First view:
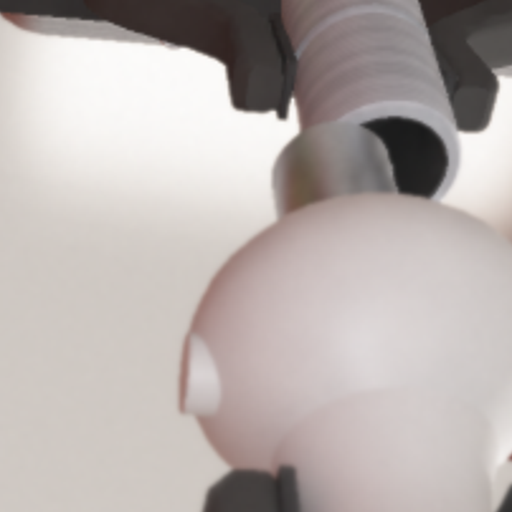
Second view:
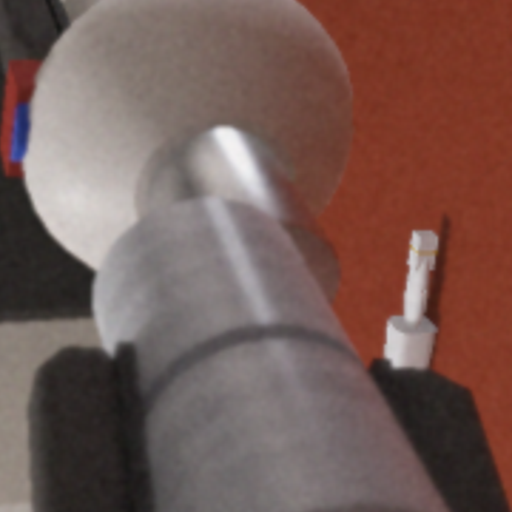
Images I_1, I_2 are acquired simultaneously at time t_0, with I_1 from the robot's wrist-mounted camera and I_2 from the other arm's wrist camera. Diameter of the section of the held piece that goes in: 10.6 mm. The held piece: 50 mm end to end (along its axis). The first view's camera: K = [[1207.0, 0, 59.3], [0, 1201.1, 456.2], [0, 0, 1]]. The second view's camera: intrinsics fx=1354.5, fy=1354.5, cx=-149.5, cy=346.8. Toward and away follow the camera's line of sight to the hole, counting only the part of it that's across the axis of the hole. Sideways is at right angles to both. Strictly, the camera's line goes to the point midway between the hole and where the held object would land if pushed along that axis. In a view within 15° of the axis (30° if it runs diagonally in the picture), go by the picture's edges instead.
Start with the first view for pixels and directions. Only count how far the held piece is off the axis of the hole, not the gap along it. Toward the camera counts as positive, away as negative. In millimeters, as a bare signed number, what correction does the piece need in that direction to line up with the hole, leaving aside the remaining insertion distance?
-1.7

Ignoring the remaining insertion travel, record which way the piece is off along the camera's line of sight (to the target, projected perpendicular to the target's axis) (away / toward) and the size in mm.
Toward, 1.7 mm
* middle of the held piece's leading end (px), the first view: [329, 169]
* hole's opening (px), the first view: [383, 170]
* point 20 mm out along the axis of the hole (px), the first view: [416, 316]
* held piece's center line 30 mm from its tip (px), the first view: [372, 404]
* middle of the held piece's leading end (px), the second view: [265, 289]
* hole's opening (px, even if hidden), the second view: [194, 286]
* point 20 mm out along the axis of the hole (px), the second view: [140, 160]
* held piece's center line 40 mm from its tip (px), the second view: [150, 71]
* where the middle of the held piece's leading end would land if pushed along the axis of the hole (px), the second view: [266, 291]
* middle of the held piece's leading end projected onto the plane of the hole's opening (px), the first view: [328, 168]
